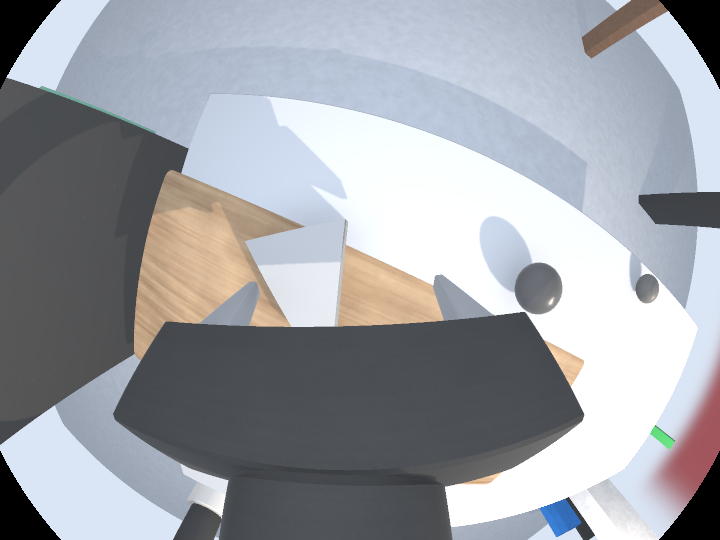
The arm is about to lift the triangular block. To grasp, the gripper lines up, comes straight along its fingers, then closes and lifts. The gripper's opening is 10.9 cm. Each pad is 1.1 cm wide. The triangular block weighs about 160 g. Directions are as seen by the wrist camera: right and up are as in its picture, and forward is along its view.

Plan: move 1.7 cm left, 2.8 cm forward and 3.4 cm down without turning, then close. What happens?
It's held firmly, and lifts cleanly.

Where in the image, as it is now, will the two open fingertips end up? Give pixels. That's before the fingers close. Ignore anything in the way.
(254, 329) and (398, 327)

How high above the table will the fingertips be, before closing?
3.2 cm
